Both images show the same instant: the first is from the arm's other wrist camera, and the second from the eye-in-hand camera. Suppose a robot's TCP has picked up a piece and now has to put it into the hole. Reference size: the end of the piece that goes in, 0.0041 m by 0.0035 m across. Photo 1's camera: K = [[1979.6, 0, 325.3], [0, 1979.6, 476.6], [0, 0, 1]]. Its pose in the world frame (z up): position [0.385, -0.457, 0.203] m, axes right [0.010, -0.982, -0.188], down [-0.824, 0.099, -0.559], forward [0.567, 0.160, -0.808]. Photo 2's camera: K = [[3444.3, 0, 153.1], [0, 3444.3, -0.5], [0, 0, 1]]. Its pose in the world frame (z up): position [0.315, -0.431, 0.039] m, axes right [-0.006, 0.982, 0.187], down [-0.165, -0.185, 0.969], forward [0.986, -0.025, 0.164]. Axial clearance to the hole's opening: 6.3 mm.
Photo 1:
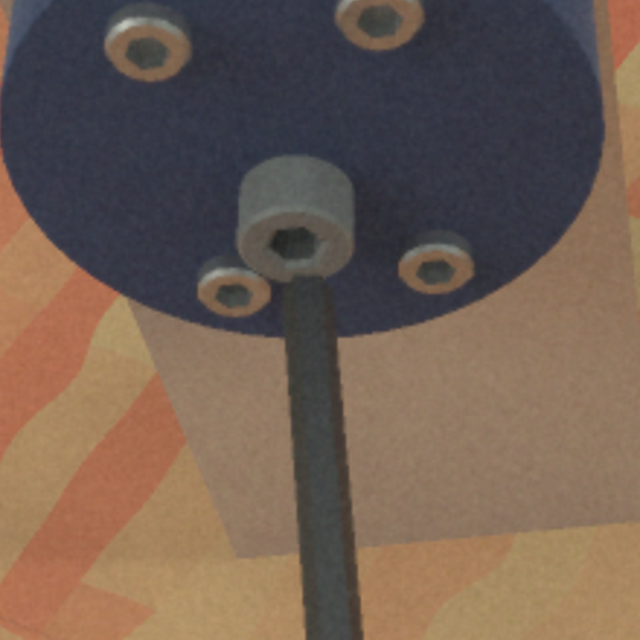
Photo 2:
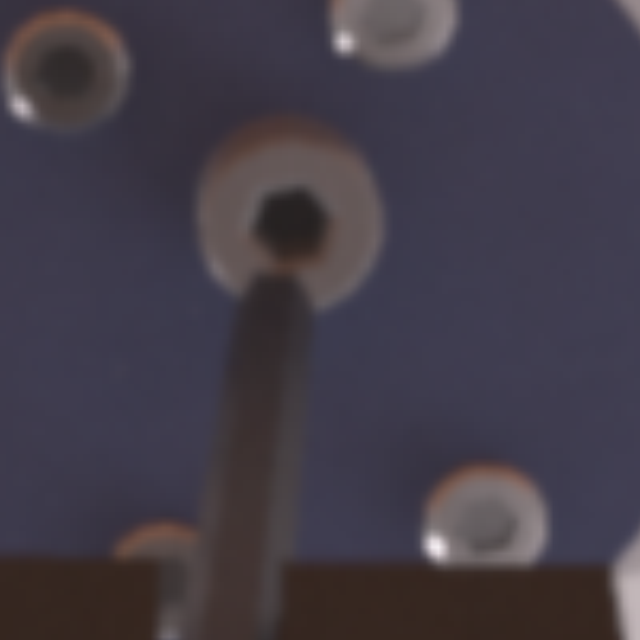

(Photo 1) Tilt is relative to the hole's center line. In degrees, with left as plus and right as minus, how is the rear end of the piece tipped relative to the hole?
-4°
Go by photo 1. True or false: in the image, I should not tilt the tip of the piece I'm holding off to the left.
True
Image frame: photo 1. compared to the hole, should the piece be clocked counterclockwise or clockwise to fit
counterclockwise
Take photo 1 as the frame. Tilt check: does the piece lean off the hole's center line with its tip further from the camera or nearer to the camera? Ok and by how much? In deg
Further, 1°
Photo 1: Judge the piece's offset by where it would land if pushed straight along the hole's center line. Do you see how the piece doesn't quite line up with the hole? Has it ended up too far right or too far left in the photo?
It's ended up too far right.
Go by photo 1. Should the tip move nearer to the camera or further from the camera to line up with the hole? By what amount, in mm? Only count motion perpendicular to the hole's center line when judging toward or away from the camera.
Further, 2.6 mm
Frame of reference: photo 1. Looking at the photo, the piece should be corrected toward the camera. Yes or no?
No
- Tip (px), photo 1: [306, 287]
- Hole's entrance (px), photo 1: [295, 248]
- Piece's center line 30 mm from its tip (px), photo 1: [332, 607]
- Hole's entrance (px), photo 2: [291, 226]
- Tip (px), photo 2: [275, 303]
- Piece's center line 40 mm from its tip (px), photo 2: [241, 566]
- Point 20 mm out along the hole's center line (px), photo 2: [310, 323]
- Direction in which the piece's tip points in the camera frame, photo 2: [0.07, -0.18, 0.98]
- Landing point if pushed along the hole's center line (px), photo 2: [270, 273]
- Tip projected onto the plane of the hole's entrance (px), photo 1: [308, 227]
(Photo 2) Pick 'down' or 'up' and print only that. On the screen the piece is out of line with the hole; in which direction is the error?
down
